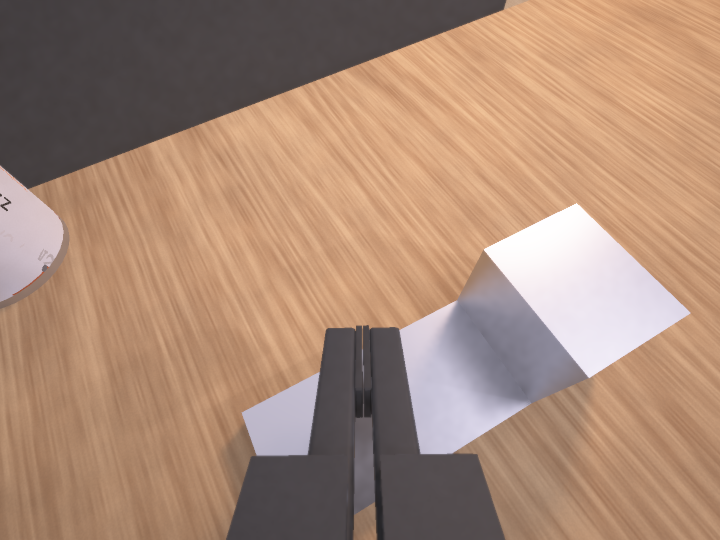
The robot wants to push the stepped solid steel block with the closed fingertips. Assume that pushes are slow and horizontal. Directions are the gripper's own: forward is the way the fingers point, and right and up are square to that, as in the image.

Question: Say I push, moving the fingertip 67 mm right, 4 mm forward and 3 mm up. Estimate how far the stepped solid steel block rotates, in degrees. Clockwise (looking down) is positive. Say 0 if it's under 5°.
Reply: 0
